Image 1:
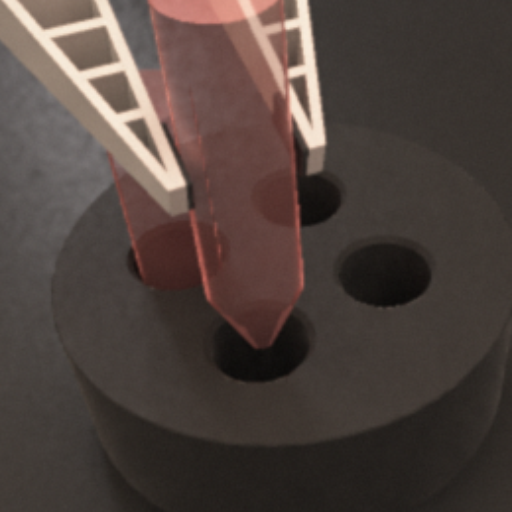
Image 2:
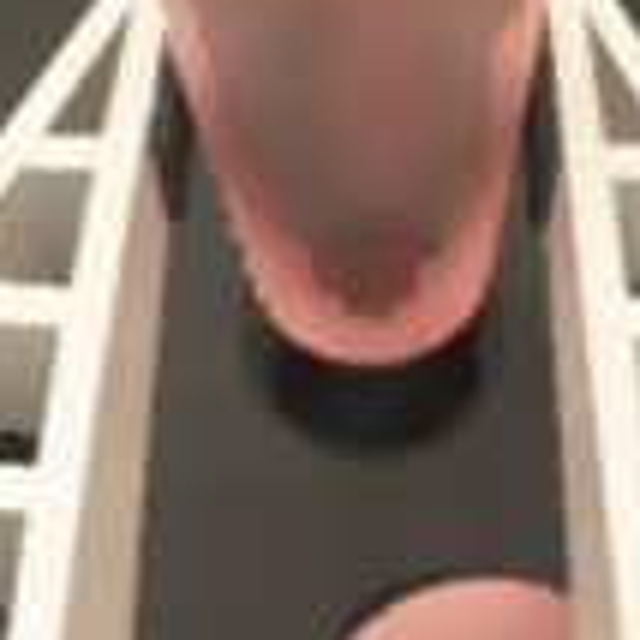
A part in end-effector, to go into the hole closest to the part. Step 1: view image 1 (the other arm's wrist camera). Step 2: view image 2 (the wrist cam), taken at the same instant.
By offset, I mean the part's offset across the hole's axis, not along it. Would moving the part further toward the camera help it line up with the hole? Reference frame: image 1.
No
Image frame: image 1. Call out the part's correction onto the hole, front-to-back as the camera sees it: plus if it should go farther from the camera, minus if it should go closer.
+3.0 mm
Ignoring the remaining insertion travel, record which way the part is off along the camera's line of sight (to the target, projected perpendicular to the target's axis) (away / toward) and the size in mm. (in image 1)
Toward, 3.0 mm
